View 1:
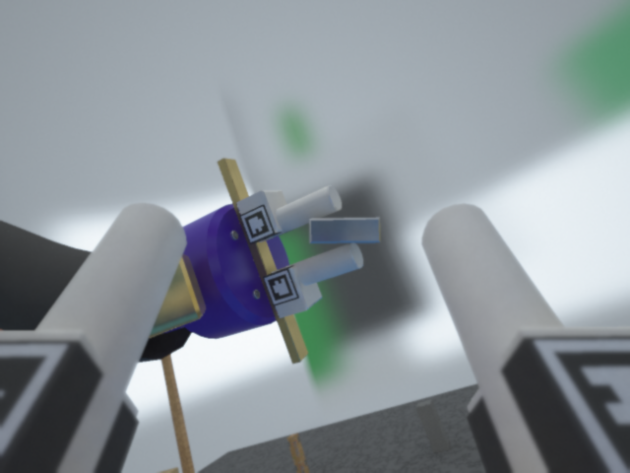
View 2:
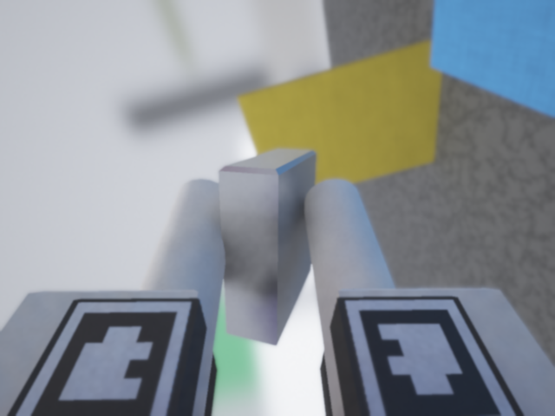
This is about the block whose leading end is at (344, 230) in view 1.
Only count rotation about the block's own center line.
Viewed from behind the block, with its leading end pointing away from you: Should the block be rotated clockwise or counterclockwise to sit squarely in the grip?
clockwise

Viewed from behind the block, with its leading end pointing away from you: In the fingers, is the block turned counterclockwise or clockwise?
counterclockwise

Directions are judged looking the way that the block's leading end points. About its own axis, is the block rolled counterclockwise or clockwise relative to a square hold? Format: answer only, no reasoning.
counterclockwise

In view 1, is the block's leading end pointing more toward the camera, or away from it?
toward

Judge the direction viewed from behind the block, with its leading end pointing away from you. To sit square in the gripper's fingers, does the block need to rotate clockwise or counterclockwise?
clockwise
